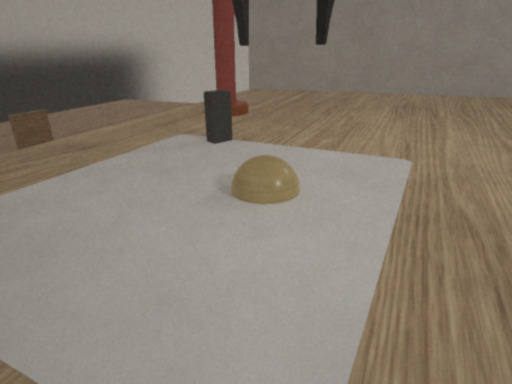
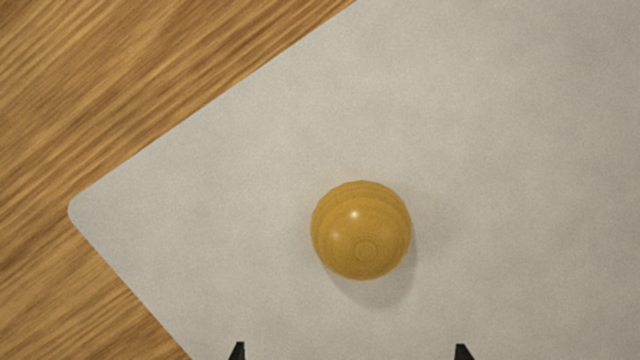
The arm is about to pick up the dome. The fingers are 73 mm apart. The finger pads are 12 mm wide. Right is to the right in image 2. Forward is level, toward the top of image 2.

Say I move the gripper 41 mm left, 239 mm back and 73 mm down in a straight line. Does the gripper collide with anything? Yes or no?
No
